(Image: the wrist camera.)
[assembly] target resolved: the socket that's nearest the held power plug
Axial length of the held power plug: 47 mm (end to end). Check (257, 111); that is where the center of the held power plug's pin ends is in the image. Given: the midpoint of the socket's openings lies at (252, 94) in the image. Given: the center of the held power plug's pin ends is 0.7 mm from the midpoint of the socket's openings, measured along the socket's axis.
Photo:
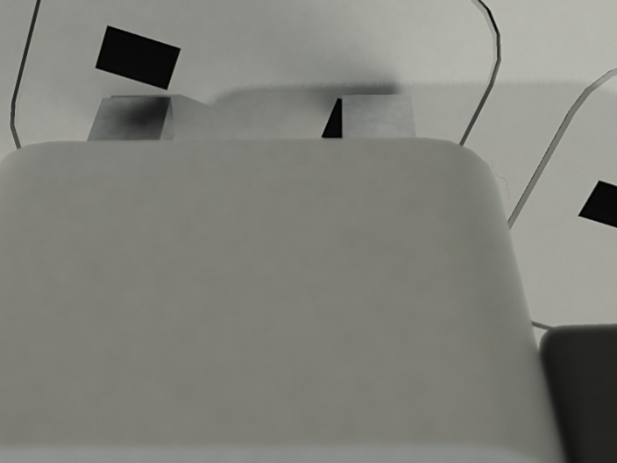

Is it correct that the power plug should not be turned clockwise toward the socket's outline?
No

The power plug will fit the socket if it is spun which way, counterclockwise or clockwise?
clockwise

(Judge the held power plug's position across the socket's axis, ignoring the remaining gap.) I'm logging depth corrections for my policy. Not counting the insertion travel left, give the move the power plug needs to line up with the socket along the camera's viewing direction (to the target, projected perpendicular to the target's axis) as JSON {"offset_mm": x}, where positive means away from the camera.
{"offset_mm": -1.5}

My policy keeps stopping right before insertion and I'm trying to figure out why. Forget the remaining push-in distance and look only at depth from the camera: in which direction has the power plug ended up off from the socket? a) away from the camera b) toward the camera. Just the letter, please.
a

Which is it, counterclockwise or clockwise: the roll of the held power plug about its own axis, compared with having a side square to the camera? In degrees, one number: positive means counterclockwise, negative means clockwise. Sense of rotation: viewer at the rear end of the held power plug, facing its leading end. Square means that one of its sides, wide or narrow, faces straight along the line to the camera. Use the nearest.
8.5

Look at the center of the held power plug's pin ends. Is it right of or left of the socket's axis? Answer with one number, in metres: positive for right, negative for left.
0.0006

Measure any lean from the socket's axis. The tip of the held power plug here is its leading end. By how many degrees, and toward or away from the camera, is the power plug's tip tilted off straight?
2.9 degrees, toward the camera.

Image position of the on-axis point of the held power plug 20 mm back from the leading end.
(242, 248)

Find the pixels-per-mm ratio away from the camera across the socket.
9.5

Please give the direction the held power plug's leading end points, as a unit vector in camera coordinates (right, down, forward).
[0.01, -0.54, 0.84]

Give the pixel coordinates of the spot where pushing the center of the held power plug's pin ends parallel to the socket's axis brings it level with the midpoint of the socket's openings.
(257, 108)

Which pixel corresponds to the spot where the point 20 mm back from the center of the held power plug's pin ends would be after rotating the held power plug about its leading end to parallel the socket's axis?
(250, 238)
